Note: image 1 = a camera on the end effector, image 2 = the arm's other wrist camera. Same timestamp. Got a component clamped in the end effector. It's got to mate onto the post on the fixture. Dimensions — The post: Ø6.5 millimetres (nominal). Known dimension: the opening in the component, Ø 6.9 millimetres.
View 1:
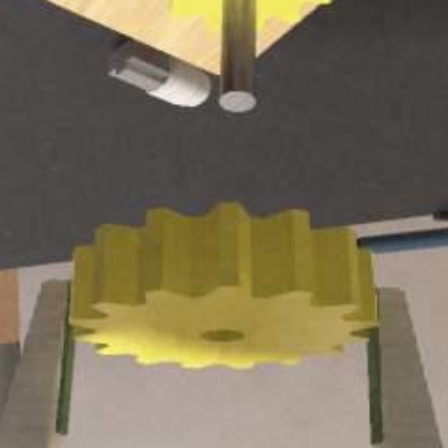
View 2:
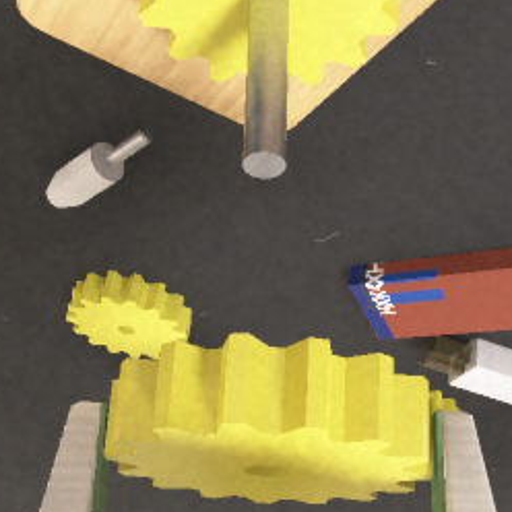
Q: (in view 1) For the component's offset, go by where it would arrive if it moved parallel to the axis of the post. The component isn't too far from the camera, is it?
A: No, it isn't.
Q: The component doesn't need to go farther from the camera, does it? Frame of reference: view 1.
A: Yes, it does.
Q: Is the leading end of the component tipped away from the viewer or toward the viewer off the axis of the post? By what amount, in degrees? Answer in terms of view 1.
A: 0°
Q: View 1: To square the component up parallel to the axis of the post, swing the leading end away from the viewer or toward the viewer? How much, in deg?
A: 0°
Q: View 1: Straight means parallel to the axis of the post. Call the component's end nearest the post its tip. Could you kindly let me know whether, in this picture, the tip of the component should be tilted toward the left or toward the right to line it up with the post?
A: The tip should be tilted toward the right.
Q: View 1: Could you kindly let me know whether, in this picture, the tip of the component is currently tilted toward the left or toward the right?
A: The tip is tilted toward the left.
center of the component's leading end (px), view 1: (222, 267)
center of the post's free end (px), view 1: (237, 101)
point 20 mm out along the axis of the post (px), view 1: (235, 203)
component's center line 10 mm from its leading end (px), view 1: (222, 329)
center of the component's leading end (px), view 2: (271, 397)
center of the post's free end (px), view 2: (264, 165)
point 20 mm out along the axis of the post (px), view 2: (260, 286)
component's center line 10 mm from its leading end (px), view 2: (267, 464)
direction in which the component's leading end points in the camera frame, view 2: [0.06, -0.95, 0.29]
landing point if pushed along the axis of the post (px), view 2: (276, 192)
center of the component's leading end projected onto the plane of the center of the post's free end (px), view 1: (226, 78)
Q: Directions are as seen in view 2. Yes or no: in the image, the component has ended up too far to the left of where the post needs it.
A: No
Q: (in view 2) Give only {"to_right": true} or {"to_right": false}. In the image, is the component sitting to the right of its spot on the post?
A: {"to_right": true}
